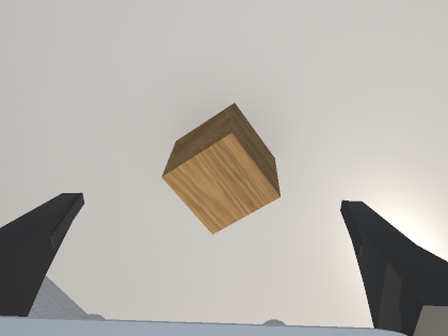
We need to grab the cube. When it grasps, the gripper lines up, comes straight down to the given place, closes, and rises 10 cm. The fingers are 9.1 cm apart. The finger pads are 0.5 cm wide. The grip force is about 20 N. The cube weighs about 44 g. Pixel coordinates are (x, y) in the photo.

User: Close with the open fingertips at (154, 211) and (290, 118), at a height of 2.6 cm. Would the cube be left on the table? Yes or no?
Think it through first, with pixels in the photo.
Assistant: Way in: clear.
The fingers overlap it by 1.5 cm from their tips.
Width at the pads: 4.1 cm
Once gripped, the pads press on it head-on.
Weight: about 44 g
Center of mass: (223, 166), 0.4 cm horizontally from the middle of where it's gripped
The pads can hold that.
Answer: No
